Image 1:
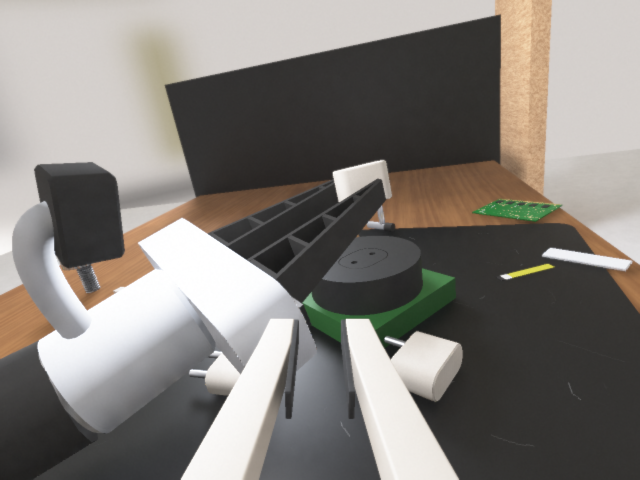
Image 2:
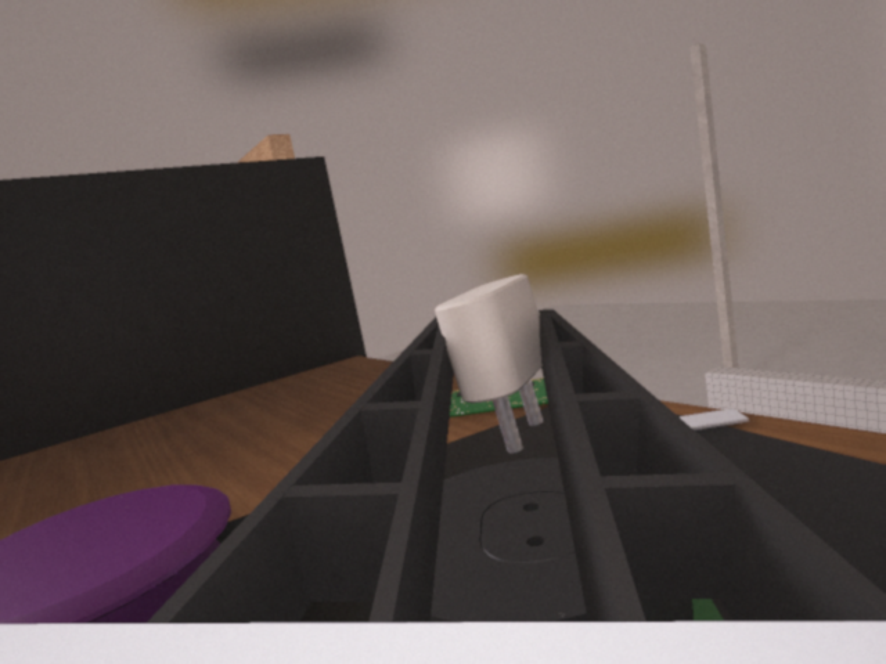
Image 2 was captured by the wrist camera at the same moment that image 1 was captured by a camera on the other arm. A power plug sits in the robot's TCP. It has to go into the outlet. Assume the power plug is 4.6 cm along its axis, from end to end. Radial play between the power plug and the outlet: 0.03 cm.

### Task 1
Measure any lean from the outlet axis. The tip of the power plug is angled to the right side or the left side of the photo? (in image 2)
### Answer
It is angled to the right side.
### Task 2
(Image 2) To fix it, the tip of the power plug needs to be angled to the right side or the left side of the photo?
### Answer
It needs to be angled to the left side.
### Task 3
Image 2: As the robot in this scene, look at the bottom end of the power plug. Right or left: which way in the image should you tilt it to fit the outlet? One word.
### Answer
left
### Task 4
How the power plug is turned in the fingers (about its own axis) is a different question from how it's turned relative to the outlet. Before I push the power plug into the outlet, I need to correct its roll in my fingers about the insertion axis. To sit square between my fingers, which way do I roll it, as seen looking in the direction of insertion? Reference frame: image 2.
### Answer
Counterclockwise
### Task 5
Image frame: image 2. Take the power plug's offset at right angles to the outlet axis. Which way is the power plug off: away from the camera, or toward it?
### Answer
away
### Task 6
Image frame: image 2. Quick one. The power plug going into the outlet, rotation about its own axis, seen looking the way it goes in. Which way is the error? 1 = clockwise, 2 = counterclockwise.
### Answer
1
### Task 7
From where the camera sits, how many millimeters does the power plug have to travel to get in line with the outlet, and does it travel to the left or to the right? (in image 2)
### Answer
2.4 mm, to the left
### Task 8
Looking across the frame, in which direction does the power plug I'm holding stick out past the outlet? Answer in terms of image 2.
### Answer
To the right.
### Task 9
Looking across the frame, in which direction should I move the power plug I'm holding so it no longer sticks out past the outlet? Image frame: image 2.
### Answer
To the left.
